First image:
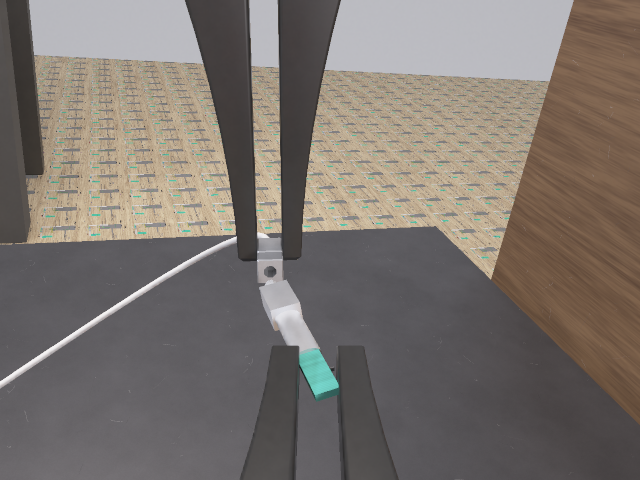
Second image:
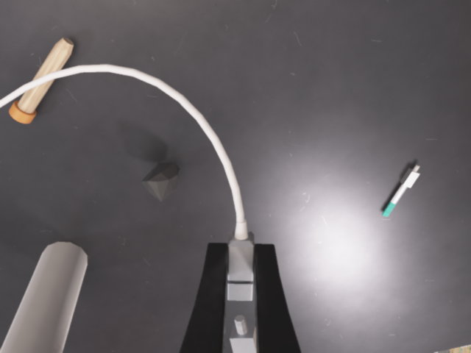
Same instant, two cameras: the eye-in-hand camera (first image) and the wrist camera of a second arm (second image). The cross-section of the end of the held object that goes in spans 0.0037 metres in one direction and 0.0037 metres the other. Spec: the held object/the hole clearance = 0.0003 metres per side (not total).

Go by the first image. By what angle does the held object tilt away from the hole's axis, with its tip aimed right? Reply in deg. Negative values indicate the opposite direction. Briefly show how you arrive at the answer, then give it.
Tip at [270, 285]
50 mm back along its center line: [312, 364]
If it were straight, that would be at [272, 366]
The difference has a component of 40.4 px right
At about 3.96 px/mm, that's 40.4 / 3.96 = 10.2 mm
Its tail end leans asin(10.2 / 50) = 12° that way, so its tip points left
So: -12
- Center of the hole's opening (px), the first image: [270, 271]
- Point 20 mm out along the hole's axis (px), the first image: [270, 296]
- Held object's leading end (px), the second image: [239, 318]
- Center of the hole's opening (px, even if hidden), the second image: [240, 293]
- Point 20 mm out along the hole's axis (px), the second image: [239, 336]
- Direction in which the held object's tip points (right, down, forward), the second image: [-0.19, -0.91, -0.38]
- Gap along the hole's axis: 11.4 mm
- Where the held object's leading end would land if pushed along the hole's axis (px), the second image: [240, 293]
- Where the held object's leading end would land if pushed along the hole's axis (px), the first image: [270, 271]
